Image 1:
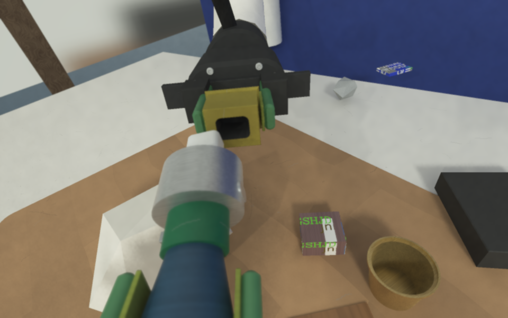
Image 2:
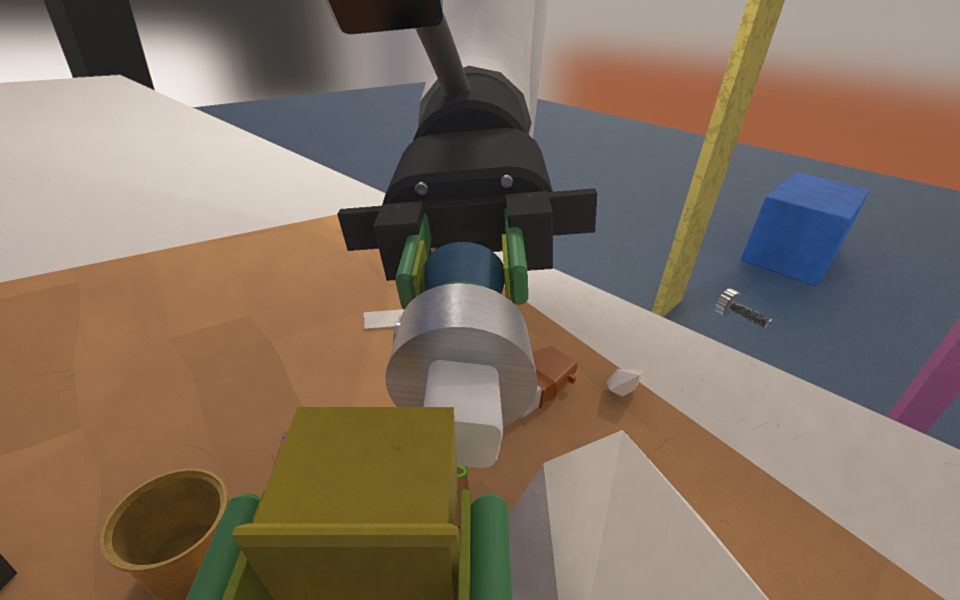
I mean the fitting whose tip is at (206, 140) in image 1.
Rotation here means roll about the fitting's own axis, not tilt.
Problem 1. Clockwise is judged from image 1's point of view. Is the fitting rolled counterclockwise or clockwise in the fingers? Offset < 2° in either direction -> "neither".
counterclockwise

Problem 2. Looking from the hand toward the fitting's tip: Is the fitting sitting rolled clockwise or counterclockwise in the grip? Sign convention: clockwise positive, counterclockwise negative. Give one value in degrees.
-13

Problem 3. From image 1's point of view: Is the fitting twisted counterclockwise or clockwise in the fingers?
counterclockwise
